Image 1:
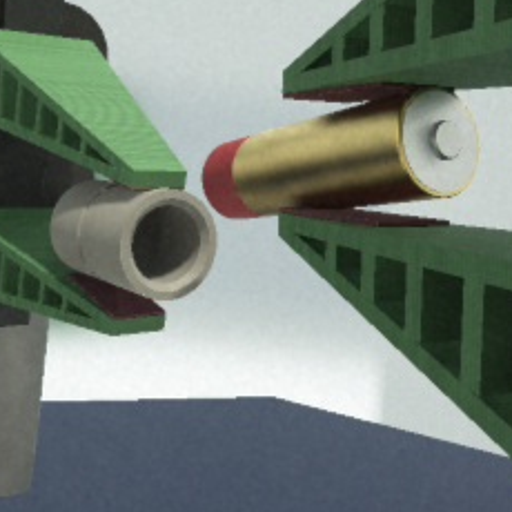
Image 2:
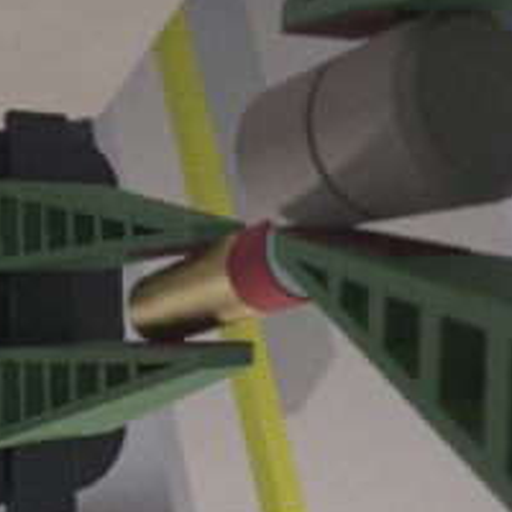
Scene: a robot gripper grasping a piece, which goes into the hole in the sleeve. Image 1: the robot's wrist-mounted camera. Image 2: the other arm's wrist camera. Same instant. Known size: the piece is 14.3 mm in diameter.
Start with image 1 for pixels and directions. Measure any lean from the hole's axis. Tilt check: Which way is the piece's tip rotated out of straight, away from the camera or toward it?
The tip is rotated 6° away from the camera.
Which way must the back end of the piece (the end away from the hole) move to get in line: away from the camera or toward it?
Away from the camera
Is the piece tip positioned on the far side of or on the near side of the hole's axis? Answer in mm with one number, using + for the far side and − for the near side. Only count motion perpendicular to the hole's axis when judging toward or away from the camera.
4.1
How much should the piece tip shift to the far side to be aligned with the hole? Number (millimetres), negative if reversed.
-4.1
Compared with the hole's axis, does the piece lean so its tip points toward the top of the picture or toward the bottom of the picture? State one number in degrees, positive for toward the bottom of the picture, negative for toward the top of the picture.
8
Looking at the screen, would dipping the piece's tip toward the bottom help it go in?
No
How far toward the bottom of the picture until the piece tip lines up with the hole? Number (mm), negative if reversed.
13.9
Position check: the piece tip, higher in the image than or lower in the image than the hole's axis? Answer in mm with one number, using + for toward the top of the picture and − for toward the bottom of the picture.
13.9
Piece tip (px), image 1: x=235, y=180
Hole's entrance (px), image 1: x=170, y=245
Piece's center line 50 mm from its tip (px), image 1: x=441, y=140
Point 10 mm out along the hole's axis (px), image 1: x=198, y=252
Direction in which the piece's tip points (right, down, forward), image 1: [-0.50, 0.10, 0.86]
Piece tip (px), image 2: x=302, y=254
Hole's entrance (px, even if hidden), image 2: x=302, y=156
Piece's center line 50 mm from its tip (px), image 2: x=158, y=308
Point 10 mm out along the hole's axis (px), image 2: x=267, y=166
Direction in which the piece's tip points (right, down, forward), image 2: [0.48, -0.34, -0.81]
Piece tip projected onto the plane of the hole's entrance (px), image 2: x=346, y=249
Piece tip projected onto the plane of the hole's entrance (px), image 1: x=200, y=177
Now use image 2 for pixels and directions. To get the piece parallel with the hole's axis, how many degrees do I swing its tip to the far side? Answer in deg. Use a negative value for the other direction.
-6
